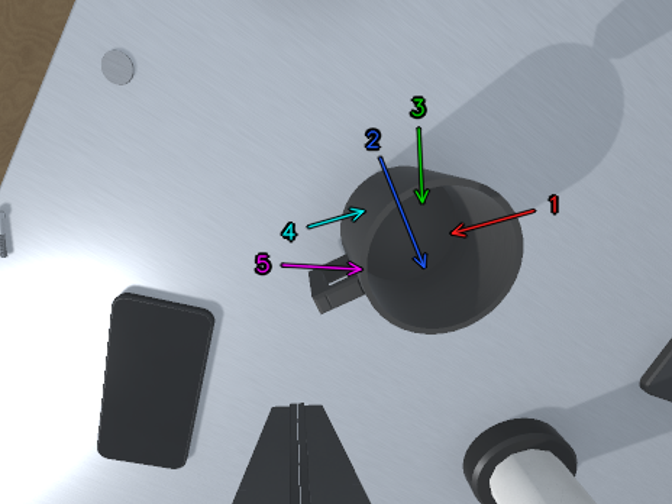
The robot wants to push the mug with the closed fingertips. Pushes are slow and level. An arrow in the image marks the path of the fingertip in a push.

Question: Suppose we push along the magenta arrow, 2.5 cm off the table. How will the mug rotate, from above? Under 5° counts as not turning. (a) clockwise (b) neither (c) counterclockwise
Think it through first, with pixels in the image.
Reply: The push goes from (282, 265) to (360, 269).
In the image, it goes mostly right.
The center of mass is at (405, 242).
The push's line passes below the center of mass.
Pushing right, below the center of mass, turns it counterclockwise.
Answer: c
